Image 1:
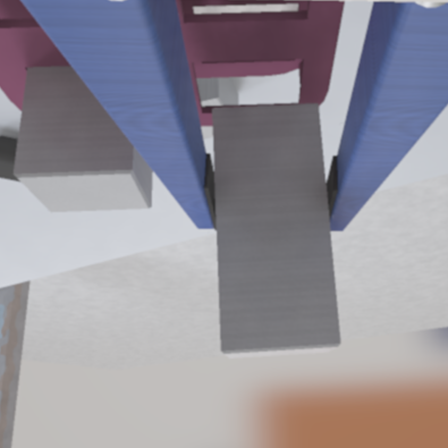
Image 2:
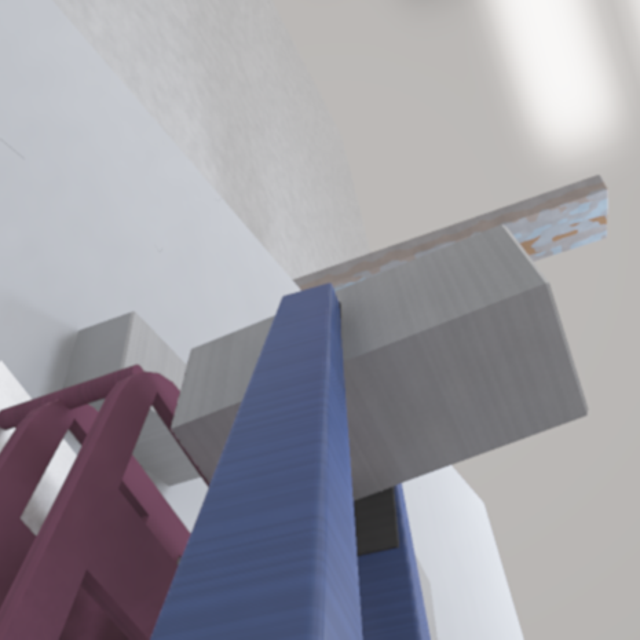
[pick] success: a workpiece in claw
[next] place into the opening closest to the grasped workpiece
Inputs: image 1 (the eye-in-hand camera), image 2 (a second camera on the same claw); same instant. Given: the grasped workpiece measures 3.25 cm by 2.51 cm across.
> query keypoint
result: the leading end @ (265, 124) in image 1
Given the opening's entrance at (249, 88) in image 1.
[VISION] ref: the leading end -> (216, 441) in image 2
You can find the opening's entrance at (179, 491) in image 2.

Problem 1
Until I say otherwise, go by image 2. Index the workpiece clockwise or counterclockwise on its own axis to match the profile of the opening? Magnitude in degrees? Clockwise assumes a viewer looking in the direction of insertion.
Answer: 0 deg

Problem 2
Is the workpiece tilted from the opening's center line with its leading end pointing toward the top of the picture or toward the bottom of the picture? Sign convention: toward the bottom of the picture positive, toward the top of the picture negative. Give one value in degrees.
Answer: 4

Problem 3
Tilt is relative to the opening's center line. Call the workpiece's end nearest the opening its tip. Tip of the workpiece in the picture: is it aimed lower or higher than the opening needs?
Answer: lower

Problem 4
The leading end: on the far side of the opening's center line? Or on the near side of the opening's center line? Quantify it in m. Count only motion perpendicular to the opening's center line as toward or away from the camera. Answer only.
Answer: Far side, 0.0014 m

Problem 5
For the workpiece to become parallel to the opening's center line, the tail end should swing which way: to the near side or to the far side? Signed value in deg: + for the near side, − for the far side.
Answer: 3
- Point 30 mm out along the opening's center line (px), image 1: (252, 171)
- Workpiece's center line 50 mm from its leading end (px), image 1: (274, 273)
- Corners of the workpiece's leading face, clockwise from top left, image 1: (214, 107), (315, 103), (309, 138), (221, 142)
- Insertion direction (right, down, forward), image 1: [-0.05, -0.94, 0.33]
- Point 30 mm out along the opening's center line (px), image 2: (311, 452)
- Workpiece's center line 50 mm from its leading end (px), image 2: (435, 357)
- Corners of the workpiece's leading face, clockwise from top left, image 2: (189, 354), (251, 450), (245, 534), (170, 429)
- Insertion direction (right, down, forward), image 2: [-0.93, 0.33, 0.17]
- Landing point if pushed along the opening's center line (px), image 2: (175, 453)
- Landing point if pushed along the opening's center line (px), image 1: (264, 99)
